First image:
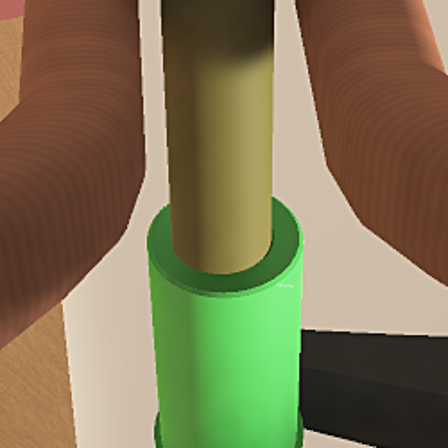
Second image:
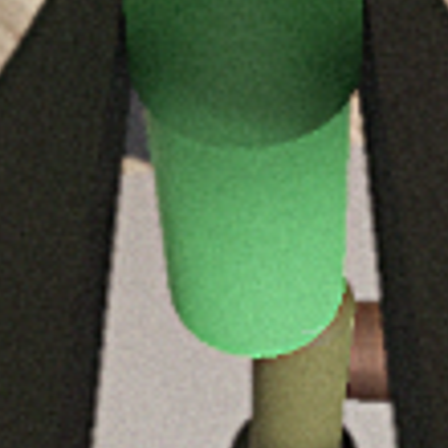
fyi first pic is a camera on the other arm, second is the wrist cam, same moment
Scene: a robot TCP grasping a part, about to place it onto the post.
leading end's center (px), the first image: [224, 236]
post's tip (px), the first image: [221, 254]
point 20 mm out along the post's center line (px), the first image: [224, 421]
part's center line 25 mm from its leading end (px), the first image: [228, 429]
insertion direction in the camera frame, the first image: [-0.02, -0.80, -0.60]
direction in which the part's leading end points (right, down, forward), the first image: [-0.02, -0.78, -0.62]
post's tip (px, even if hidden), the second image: [304, 289]
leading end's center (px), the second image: [256, 281]
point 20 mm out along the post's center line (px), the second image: [314, 118]
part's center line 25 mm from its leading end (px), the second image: [245, 54]
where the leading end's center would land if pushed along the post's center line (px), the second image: [255, 291]
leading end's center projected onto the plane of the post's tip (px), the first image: [224, 223]
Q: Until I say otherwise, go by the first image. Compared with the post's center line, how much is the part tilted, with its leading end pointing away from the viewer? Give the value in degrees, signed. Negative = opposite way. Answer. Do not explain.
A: -2
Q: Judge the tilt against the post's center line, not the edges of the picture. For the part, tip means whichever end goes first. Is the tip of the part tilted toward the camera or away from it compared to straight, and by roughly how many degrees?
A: Toward the camera, 2°
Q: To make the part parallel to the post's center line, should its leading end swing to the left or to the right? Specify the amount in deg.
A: 0°
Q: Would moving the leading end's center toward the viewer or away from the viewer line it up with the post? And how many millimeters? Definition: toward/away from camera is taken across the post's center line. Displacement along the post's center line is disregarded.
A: toward, 3.4 mm
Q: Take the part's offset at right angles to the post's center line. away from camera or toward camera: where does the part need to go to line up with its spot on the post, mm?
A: toward camera, 3.4 mm
